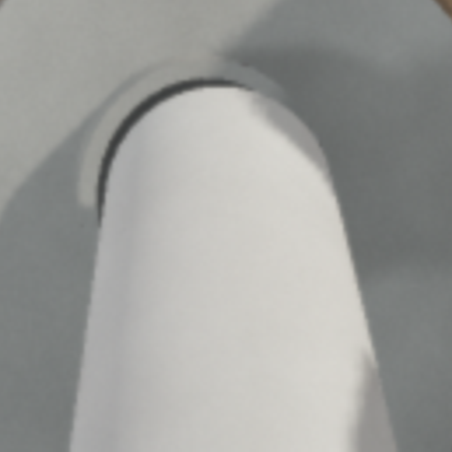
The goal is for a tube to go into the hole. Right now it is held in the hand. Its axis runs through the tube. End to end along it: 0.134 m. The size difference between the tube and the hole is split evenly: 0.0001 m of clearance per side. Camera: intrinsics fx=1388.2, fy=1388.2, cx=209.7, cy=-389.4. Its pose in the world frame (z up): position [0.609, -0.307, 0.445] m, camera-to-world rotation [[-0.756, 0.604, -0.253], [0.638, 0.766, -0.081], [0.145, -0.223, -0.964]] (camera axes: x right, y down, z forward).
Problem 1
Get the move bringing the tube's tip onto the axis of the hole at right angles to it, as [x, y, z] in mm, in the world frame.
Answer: [1.0, 0.3, 0.0]
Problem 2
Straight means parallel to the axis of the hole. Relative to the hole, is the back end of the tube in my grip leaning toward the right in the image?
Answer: No
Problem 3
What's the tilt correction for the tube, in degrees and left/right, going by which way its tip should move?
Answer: 7° left
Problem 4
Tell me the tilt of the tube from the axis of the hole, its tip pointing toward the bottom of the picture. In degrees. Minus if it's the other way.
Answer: -14
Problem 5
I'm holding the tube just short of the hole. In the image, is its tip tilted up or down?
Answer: Up
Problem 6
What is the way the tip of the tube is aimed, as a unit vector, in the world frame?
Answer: [-0.25, -0.10, -0.96]
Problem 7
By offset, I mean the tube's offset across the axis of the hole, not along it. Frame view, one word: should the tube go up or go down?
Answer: down
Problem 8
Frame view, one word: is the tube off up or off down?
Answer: up
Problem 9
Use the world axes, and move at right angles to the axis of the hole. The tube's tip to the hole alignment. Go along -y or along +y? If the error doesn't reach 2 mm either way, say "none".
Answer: none
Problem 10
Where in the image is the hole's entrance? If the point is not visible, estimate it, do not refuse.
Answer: [205, 191]
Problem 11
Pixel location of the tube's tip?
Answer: [219, 199]
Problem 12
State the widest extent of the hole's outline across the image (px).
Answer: 232
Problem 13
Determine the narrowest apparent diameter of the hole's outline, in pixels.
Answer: 213
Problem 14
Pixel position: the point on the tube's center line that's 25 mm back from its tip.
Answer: [223, 274]
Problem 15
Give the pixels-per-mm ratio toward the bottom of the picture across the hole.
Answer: 6.2
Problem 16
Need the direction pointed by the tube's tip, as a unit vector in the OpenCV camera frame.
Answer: [-0.01, -0.02, 1.00]
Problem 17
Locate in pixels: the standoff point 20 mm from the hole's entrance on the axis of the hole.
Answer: [222, 214]
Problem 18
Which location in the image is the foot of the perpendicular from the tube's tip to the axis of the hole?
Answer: [215, 205]
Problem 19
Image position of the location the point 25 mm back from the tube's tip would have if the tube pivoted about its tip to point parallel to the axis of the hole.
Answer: [245, 231]
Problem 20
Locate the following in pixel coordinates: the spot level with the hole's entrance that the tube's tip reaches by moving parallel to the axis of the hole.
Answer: [208, 186]
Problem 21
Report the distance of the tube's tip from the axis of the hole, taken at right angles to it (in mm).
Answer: 1.1
